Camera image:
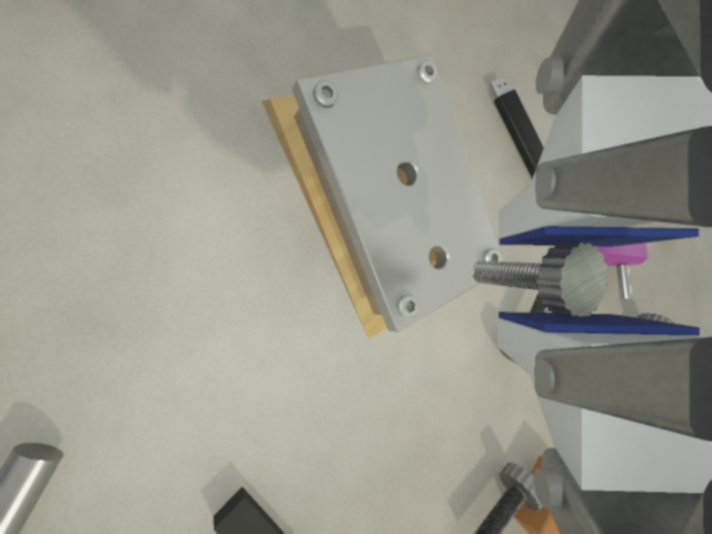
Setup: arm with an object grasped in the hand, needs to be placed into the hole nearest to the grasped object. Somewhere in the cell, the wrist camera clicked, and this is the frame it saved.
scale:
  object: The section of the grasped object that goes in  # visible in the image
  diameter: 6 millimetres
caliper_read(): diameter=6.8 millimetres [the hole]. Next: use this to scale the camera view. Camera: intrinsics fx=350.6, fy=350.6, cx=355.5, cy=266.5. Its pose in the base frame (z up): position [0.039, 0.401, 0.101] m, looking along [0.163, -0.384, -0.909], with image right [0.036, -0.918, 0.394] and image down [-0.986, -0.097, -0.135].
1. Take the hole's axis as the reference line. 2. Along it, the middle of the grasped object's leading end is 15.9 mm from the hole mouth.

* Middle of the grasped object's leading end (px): (480,271)
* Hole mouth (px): (438,257)
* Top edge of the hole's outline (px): (437,245)
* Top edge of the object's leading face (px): (479,260)
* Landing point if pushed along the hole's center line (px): (440,273)
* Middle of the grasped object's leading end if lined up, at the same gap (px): (478,252)

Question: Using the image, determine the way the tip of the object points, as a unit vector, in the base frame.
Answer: [0.18, 0.05, -0.98]

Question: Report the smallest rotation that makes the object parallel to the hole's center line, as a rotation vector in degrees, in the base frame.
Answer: [-1, 6, 0]

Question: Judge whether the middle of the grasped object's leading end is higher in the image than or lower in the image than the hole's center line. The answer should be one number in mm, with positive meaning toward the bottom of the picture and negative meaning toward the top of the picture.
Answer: +5

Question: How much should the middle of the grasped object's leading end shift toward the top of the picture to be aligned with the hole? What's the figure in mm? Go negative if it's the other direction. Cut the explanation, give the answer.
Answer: +5

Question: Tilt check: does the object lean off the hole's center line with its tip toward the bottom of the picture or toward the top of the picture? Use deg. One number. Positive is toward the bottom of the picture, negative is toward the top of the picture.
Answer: -6

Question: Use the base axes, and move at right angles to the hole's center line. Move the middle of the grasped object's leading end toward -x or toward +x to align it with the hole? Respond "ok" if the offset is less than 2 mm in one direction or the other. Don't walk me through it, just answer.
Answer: +x
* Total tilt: 6°
